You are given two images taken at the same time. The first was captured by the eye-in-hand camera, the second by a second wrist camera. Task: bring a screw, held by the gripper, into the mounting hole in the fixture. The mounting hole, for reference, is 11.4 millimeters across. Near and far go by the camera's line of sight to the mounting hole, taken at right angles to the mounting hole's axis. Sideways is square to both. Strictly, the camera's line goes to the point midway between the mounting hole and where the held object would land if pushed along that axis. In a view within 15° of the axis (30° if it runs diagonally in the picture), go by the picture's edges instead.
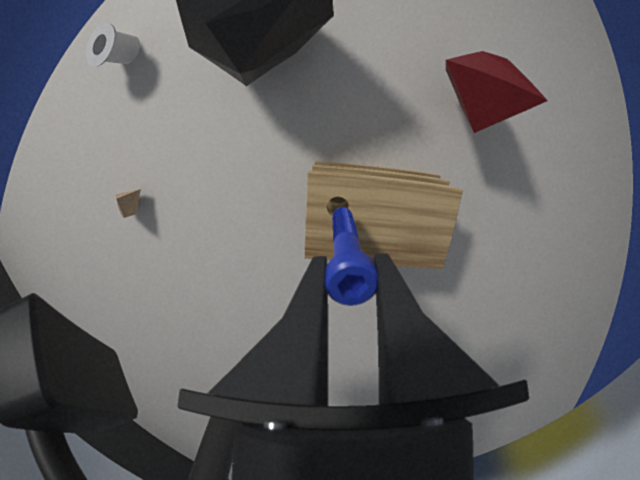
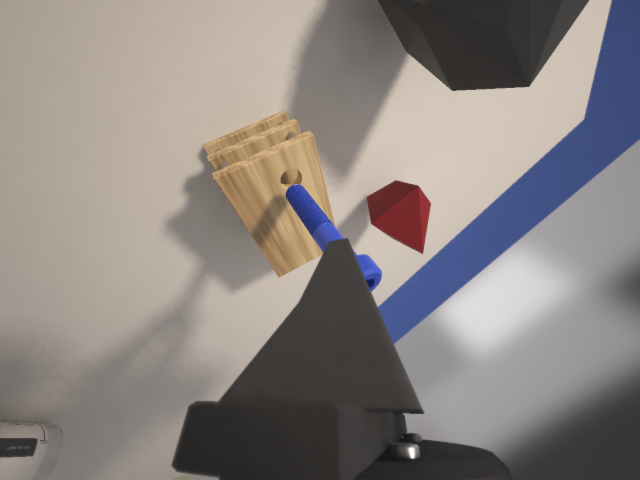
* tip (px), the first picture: [342, 216]
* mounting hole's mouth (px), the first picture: [337, 207]
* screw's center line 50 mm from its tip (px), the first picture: [350, 271]
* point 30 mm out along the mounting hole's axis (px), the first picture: [336, 230]
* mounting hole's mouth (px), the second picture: [291, 179]
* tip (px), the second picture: [294, 192]
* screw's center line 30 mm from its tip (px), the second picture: [323, 232]
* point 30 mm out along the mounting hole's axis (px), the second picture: [317, 212]
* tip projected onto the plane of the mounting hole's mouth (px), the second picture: [289, 185]
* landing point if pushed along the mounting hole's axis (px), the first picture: [342, 211]

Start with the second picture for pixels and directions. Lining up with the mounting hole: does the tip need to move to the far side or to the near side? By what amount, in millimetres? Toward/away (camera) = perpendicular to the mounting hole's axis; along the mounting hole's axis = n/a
near side, 2 mm

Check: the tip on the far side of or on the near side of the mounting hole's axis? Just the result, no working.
far side

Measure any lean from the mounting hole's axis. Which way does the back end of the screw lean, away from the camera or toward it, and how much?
Away from the camera, 3 degrees.

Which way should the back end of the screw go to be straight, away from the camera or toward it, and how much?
Toward the camera, 3 degrees.

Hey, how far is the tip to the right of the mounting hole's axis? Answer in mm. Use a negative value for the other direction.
-3

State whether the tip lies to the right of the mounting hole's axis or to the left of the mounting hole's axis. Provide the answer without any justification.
left
